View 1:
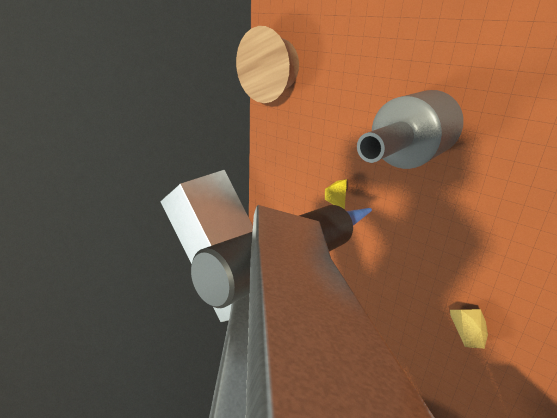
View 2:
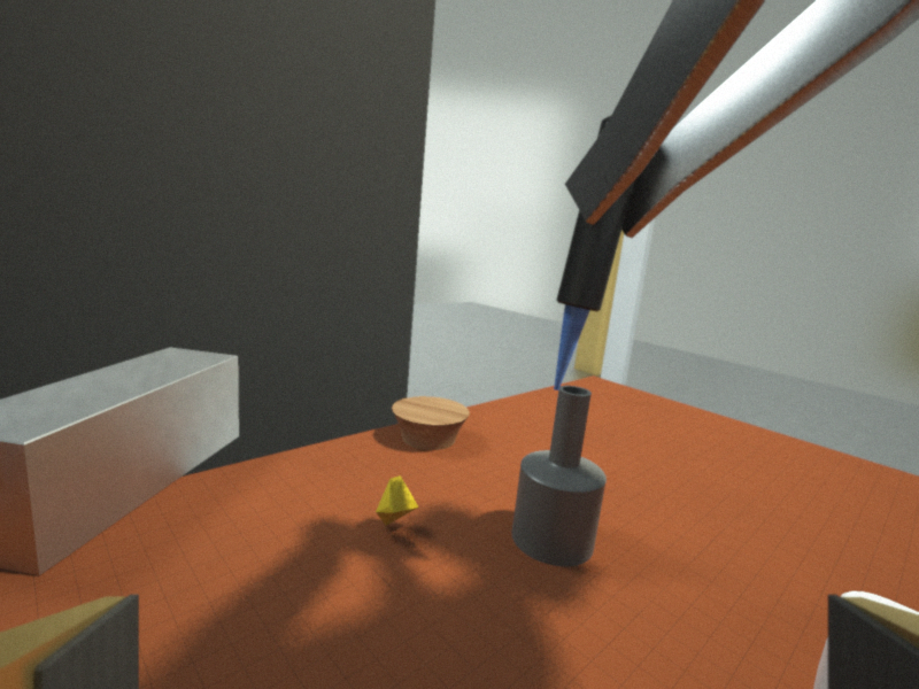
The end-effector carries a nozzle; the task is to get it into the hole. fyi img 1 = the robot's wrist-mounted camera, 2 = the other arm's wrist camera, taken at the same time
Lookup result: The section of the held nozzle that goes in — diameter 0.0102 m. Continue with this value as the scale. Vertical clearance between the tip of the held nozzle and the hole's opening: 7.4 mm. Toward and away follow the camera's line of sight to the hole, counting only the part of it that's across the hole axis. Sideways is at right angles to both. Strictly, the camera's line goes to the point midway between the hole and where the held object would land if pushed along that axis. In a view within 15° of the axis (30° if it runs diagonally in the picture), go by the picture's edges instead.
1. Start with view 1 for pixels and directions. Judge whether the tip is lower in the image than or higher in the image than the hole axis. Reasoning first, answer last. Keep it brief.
Tip at [369, 209], hole at [370, 147]
Gap along the axis ≈ 7.4 mm
Pushed straight in, it lands at [376, 205]
Its miss has a component of 53.7 px toward the bottom of the picture
Scale that way ≈ 2.02 px/mm
Offset = 53.7 / 2.02 = 26.6 mm
Answer: Lower
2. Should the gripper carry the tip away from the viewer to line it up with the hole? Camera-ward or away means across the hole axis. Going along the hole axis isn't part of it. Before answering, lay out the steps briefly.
View 1: tip at [369, 209], hole at [370, 147]
View 2: tip at [556, 389], hole at [575, 390]
Let g be the gap along the axis, d the offset away from view 1's camera, and s the offset downward in view 1
s ≈ 26.7 mm
In view 1 it looks 11.1 mm out along the axis: 0.5 g + 0.86 d - 0.12 s = 11.1
In view 2 it looks -1.0 mm out along the axis: 0.96 g - 0.05 d - 0.28 s = -1.0
Solving: g = 7.4 mm, d = 12.3 mm
Answer: No
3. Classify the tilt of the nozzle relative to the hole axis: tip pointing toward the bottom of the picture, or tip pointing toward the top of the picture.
Down
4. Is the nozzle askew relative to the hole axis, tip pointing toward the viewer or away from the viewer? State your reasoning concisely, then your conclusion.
Tip at [369, 209]
50 mm back along its center line: [315, 233]
If it were straight, that would be at [310, 248]
The difference has a component of 11.0 px toward the viewer
At about 1.84 px/mm, that's 11.0 / 1.84 = 6.0 mm
Its back end leans asin(6.0 / 50) = 7° that way, so its tip points away from the viewer
Answer: Away
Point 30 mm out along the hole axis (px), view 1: [337, 161]
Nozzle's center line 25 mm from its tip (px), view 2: [571, 330]
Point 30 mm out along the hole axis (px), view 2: [584, 326]
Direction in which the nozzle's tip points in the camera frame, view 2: [-0.22, 0.97, 0.14]
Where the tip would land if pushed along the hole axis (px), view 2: [553, 407]
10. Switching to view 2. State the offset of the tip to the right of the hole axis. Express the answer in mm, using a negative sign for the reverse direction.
-7.9
